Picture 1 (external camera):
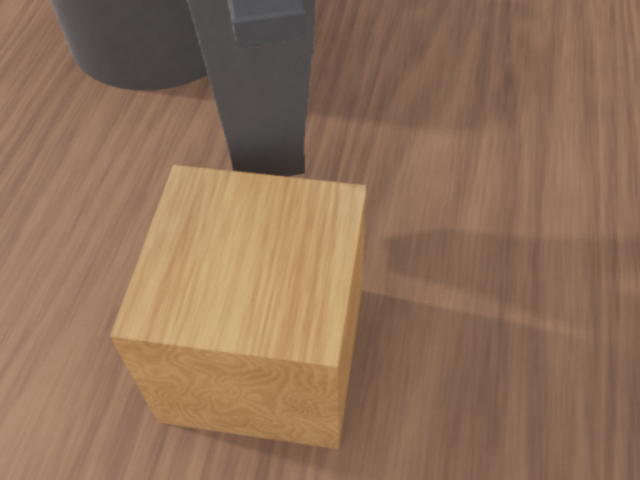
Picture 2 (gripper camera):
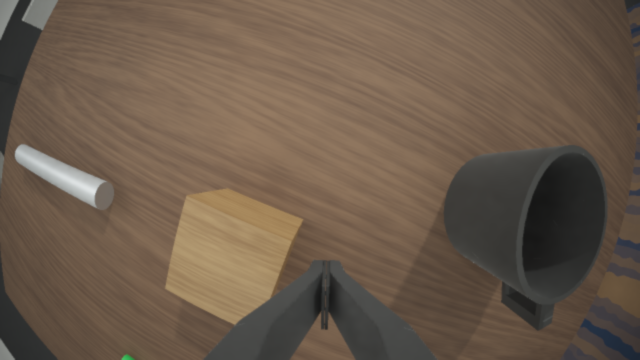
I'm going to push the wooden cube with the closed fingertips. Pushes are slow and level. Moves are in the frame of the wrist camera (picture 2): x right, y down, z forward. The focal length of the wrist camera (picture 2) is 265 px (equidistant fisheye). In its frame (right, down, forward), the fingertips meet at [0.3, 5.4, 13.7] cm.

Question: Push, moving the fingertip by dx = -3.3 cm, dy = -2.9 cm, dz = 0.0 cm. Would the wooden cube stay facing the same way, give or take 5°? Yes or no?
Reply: No

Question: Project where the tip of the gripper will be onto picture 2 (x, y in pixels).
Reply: [263, 226]

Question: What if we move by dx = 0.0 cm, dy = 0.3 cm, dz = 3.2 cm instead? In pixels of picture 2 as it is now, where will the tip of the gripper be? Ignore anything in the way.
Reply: [324, 265]

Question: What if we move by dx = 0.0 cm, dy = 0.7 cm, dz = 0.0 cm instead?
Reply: [325, 290]

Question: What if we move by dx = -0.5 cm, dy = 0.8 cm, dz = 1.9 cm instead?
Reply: [317, 279]

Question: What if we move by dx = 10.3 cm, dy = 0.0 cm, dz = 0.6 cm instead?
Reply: [484, 263]

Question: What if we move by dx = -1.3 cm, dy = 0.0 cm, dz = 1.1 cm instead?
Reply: [304, 272]
